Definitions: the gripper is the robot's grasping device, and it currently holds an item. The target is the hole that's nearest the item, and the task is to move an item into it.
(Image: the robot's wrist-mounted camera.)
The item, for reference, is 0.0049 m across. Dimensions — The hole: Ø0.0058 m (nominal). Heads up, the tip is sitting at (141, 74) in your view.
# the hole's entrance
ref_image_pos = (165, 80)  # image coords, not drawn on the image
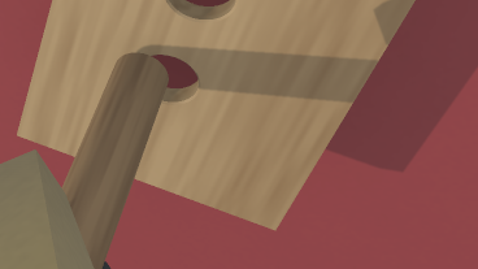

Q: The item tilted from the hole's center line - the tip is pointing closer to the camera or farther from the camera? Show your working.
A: If it were straight, the item would be seen about 45° from end-on
It's seen about 42° from end-on
Its back end leans 45 - 42 = 3° closer to the camera, so its tip points farther from the camera
Final answer: farther
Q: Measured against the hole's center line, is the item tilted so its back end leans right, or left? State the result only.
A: left
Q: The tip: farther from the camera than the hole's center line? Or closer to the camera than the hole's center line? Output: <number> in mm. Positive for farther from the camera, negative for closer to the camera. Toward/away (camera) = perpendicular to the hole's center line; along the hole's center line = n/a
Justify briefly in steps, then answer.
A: Tip at (141, 74), hole at (165, 80)
Gap along the axis ≈ 1.5 mm
Pushed straight in, it lands at (144, 63)
Its miss has a component of 10.0 px closer to the camera
Scale that way ≈ 7.84 px/mm
Offset = 10.0 / 7.84 = 1.3 mm
Final answer: -1.3
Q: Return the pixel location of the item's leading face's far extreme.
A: (136, 94)
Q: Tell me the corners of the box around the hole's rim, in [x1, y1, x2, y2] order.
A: [134, 56, 198, 103]
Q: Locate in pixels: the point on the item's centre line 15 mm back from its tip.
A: (93, 195)
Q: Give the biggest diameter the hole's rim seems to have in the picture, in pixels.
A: 65 px
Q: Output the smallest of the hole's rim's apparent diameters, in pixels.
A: 45 px
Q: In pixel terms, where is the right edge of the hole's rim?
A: (197, 89)
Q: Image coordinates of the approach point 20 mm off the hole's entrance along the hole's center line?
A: (118, 262)
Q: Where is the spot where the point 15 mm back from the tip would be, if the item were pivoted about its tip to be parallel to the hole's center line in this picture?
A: (103, 205)
